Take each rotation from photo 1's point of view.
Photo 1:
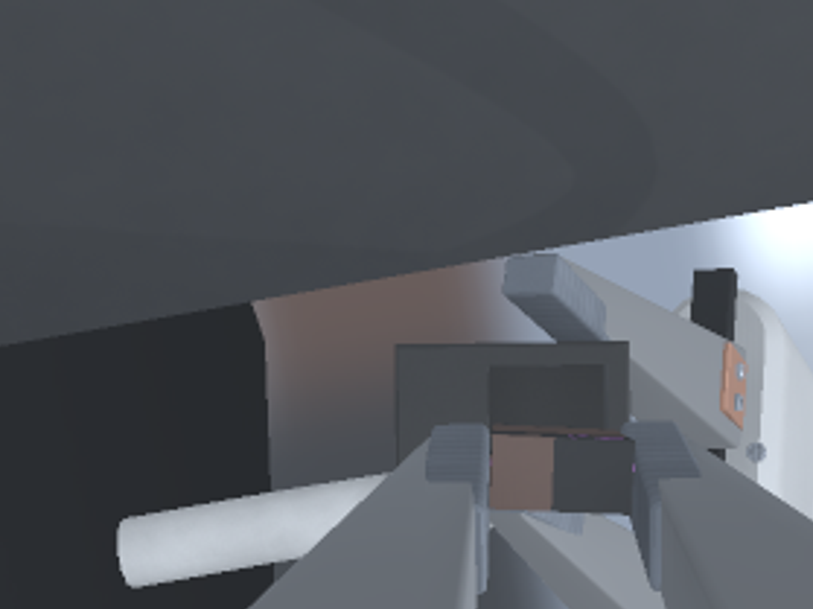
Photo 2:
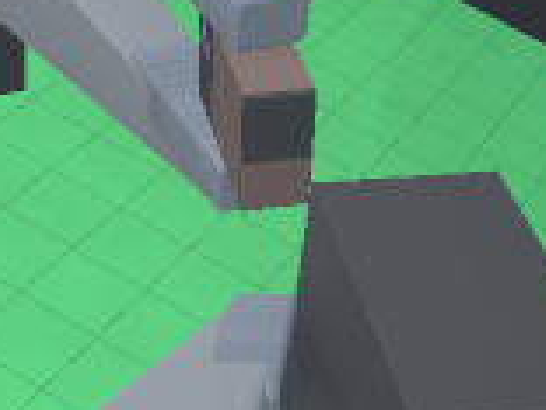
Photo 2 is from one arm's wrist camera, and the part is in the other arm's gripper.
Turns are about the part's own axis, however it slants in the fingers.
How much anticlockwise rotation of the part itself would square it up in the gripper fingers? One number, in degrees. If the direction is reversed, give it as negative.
4

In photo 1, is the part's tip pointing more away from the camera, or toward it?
Away
